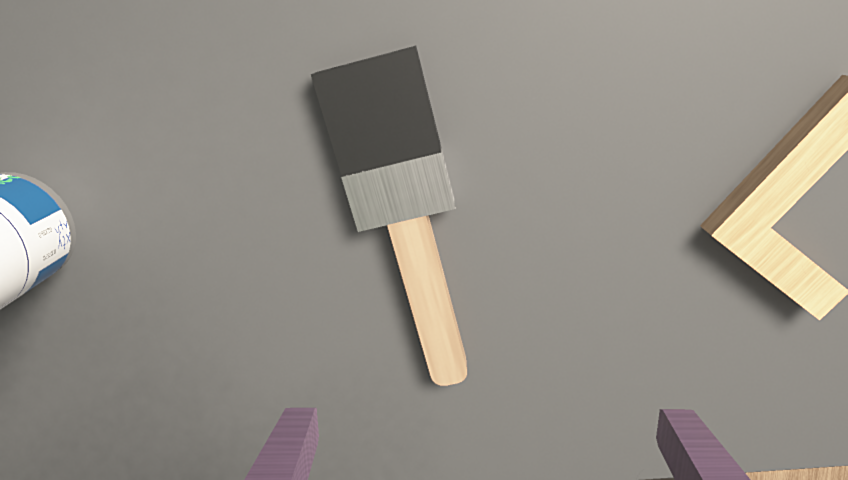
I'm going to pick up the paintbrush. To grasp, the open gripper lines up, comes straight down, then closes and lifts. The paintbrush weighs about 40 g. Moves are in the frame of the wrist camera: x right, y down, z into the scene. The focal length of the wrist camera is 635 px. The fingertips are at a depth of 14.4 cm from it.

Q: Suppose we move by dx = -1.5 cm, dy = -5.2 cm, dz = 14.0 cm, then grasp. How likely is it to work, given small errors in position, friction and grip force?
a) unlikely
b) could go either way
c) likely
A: b
